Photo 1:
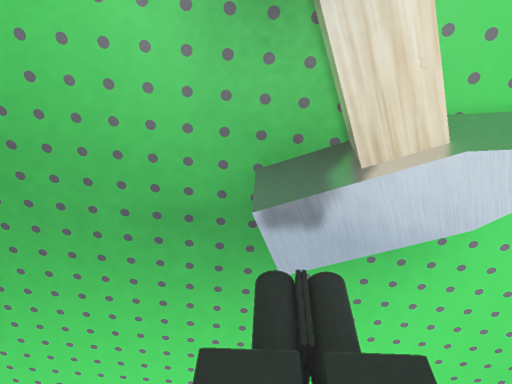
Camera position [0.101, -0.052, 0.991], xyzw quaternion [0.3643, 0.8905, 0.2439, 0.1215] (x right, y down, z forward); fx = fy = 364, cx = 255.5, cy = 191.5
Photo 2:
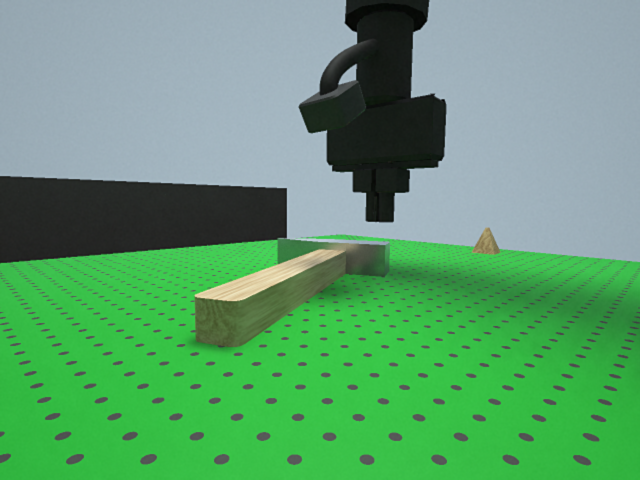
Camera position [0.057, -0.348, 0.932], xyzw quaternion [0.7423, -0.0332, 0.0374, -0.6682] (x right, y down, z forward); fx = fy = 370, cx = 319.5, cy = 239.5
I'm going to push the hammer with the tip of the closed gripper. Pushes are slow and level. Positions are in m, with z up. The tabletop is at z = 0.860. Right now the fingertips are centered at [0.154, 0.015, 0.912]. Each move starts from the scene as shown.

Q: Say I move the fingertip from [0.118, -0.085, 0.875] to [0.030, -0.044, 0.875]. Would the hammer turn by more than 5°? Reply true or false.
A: true

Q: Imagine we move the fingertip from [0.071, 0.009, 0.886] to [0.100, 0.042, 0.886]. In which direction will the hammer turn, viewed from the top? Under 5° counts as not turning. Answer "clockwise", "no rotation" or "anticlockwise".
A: clockwise

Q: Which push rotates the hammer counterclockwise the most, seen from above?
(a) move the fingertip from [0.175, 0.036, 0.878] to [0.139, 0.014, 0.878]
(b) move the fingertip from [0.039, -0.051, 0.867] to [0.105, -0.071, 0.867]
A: (b)

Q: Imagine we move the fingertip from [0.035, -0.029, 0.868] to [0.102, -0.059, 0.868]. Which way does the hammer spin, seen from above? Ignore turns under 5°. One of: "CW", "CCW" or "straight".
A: CCW

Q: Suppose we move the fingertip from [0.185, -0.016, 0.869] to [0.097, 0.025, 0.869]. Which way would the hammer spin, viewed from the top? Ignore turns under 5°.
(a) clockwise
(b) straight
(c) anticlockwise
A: b

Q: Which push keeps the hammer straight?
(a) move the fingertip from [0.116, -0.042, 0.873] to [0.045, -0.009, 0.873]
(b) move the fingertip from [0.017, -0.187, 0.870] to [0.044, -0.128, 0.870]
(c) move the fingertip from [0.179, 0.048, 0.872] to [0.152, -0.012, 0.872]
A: (b)

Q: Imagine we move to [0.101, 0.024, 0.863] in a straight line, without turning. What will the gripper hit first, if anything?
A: The hammer

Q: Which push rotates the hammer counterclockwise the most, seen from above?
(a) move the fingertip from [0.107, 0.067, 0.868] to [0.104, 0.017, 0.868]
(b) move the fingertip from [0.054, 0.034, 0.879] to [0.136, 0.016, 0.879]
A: (a)

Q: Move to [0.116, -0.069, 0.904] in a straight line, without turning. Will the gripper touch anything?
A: No.
